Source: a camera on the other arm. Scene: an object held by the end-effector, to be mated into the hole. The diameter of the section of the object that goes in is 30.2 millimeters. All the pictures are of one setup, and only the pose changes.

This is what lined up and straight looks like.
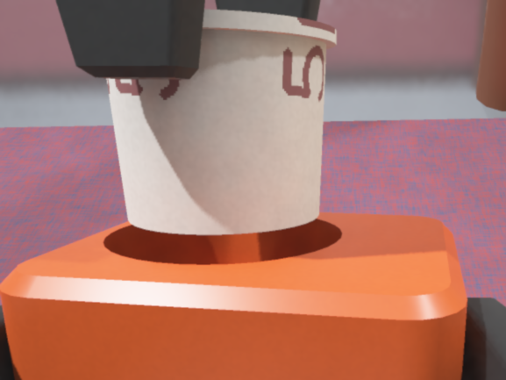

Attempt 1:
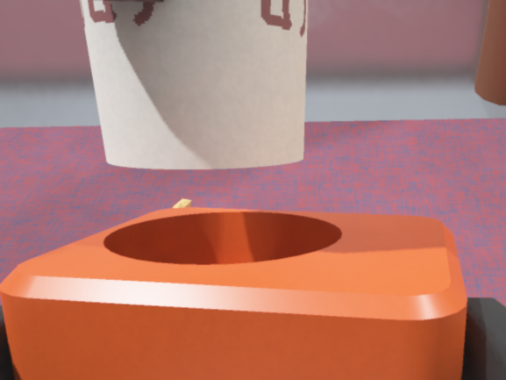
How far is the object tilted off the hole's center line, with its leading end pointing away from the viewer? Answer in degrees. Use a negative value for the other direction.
0

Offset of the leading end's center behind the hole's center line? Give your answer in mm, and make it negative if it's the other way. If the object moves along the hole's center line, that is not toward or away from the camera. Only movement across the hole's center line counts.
1.0

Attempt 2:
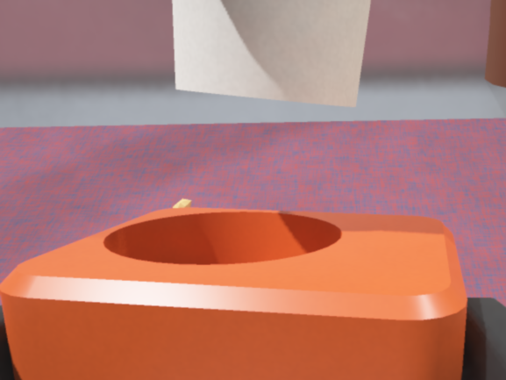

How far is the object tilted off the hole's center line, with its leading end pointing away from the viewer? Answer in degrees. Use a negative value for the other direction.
1

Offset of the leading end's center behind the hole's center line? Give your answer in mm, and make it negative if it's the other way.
8.1

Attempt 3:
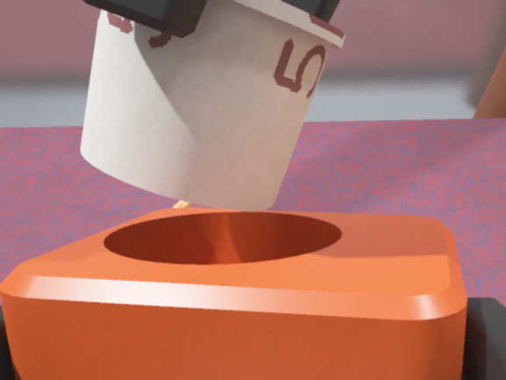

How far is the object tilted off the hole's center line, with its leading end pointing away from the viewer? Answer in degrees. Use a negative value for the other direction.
7
